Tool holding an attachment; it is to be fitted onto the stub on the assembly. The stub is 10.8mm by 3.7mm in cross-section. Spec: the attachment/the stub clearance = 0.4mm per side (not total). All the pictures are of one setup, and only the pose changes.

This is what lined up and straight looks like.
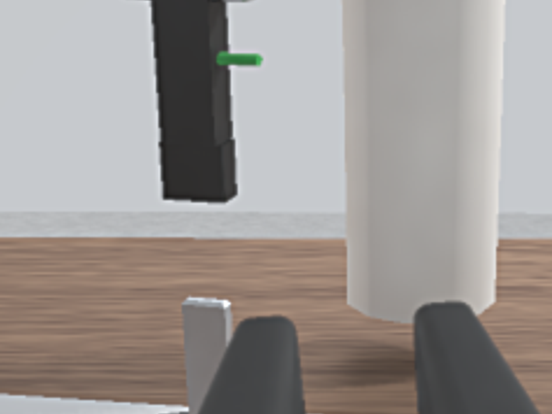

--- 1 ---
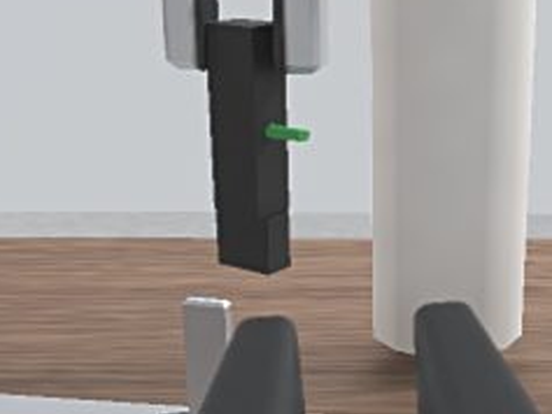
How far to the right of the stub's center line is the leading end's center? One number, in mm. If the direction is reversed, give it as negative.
11.4
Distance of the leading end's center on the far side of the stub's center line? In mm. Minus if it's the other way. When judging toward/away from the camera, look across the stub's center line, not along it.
-8.4
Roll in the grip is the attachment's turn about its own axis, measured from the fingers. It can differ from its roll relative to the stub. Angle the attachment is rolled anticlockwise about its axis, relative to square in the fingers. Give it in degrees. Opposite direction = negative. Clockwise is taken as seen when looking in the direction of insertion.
-21
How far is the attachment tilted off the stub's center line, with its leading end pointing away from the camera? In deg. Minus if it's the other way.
0
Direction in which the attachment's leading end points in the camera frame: [0.00, 0.93, 0.36]

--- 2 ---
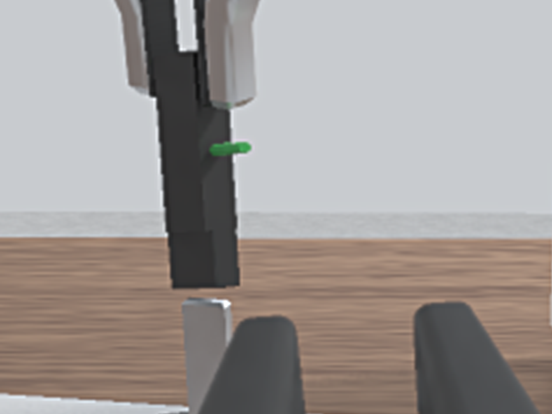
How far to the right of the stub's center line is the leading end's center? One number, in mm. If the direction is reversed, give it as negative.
0.1
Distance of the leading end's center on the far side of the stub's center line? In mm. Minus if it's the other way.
-0.1
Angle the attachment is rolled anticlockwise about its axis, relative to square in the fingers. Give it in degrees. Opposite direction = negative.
-1
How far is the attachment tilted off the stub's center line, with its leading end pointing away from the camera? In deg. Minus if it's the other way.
-15
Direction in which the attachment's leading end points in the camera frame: [0.05, 0.99, 0.10]

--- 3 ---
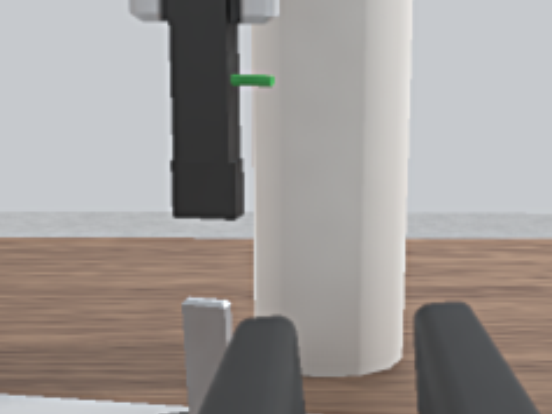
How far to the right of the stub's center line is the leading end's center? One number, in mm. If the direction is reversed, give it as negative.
1.7
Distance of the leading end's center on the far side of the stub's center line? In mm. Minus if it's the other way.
4.4
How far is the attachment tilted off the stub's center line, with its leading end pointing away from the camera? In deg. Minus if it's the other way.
-5
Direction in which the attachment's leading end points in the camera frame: [-0.02, 0.96, 0.28]

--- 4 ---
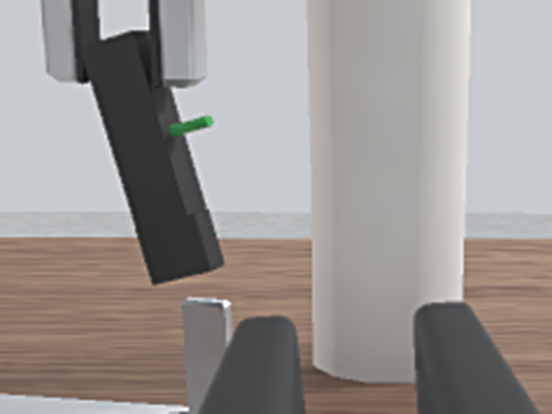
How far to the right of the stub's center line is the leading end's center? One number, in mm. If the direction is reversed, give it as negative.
-3.5
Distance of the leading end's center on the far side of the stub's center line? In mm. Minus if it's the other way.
-9.6
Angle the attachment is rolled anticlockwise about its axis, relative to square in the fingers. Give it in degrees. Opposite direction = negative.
-1
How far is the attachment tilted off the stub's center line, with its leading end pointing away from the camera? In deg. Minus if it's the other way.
-13
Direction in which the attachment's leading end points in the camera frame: [0.26, 0.95, 0.17]

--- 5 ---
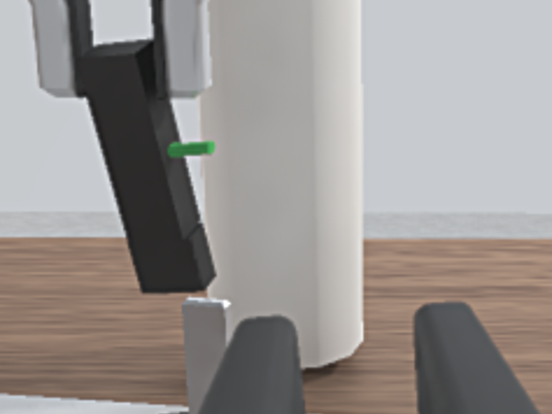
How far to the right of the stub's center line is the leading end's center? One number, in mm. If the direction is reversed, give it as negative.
-5.8
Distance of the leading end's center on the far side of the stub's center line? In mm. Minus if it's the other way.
-12.4
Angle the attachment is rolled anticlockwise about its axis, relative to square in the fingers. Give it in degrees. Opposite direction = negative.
-9
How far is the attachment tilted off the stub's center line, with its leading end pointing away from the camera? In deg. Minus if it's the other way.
6
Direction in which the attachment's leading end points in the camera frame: [0.16, 0.87, 0.47]

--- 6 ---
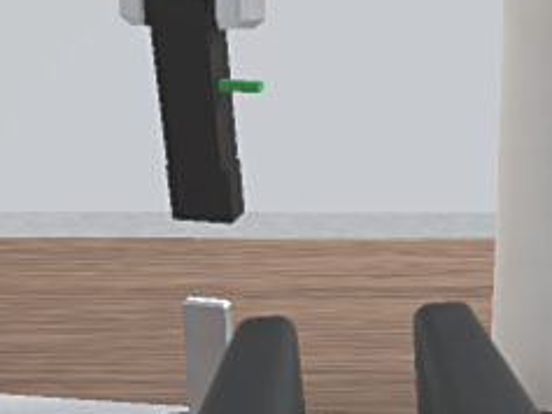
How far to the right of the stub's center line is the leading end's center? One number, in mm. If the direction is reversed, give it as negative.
1.7
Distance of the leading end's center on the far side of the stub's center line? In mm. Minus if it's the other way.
4.0
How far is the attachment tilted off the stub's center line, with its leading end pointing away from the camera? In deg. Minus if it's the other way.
7
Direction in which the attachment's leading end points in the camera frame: [0.03, 0.88, 0.47]

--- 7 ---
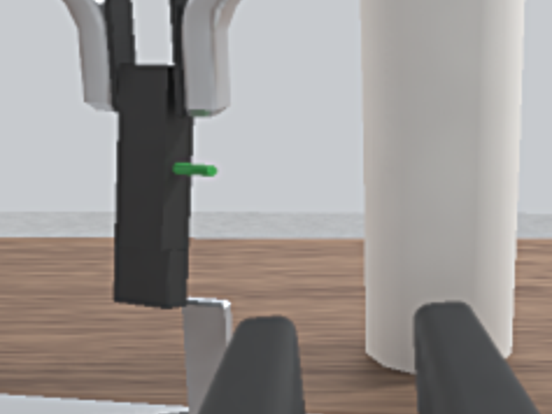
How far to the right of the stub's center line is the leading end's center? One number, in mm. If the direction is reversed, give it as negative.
-12.8
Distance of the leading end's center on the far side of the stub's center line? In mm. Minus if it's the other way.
-4.3
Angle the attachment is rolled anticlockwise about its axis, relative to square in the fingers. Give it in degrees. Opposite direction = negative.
-8
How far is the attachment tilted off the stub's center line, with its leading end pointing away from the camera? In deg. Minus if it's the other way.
-11
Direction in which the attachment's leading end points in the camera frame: [-0.06, 0.99, 0.15]
